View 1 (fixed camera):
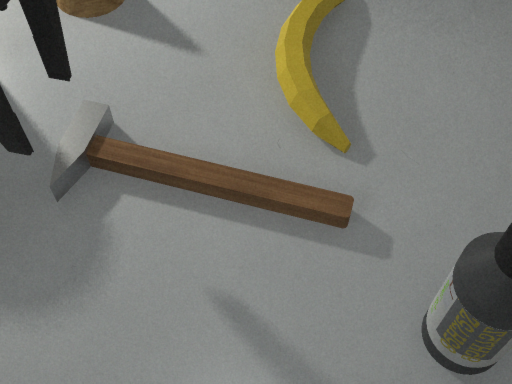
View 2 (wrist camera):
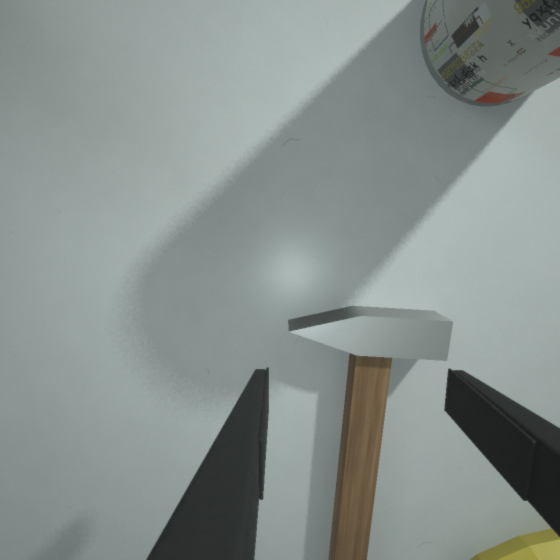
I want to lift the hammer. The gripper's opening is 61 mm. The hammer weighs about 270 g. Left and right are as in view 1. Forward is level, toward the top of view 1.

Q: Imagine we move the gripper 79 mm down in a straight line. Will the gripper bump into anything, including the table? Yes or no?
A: Yes
